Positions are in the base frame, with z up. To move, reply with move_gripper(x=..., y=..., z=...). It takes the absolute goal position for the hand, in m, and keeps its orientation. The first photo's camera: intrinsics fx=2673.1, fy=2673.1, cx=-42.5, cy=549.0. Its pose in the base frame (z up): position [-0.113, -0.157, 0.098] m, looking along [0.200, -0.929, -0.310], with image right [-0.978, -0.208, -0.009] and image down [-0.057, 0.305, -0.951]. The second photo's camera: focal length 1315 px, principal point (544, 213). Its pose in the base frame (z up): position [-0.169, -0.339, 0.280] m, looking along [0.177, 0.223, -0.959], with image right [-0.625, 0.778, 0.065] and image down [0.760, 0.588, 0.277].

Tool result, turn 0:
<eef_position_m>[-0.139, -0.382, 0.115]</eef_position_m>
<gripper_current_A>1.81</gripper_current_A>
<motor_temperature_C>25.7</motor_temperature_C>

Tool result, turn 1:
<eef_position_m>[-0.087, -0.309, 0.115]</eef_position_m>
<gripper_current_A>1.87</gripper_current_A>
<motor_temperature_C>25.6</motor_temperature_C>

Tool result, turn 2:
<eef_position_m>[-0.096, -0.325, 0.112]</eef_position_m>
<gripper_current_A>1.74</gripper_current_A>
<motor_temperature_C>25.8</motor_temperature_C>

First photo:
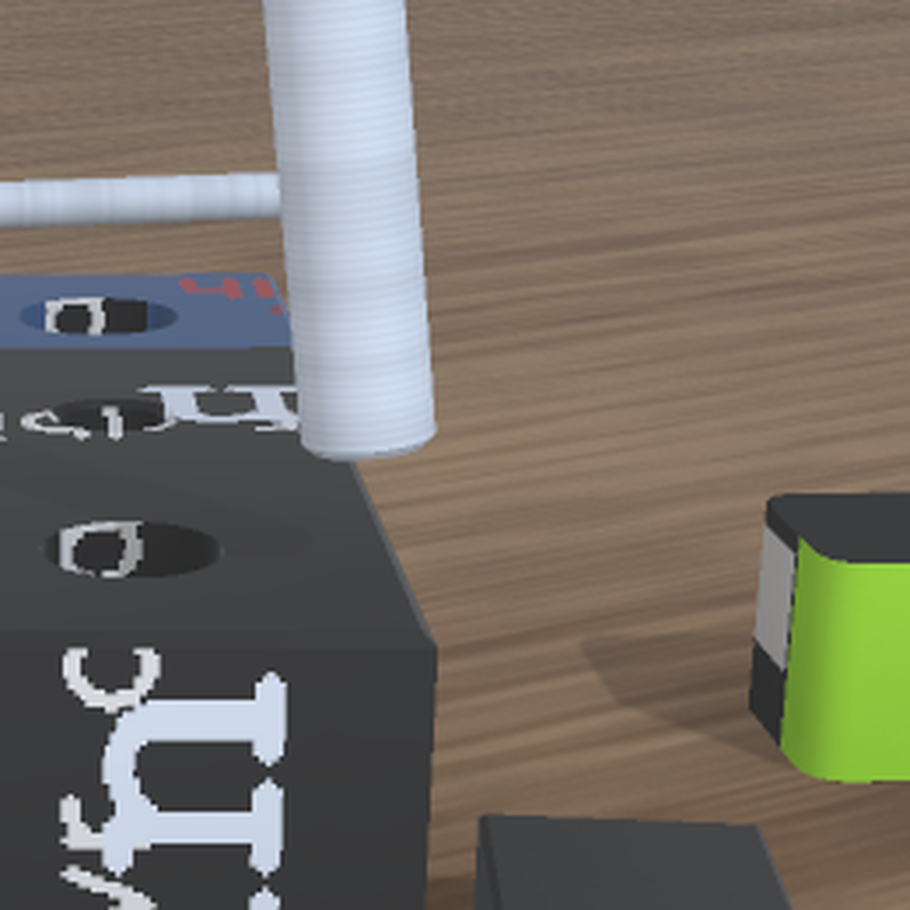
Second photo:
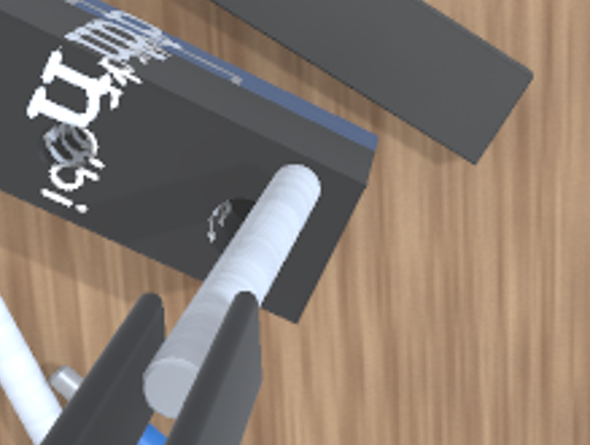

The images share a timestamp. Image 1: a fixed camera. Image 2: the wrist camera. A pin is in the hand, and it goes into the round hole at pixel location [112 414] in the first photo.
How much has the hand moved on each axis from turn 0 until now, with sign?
[0.043, 0.057, -0.003]
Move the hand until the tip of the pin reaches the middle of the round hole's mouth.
move_gripper(x=-0.074, y=-0.361, z=0.103)
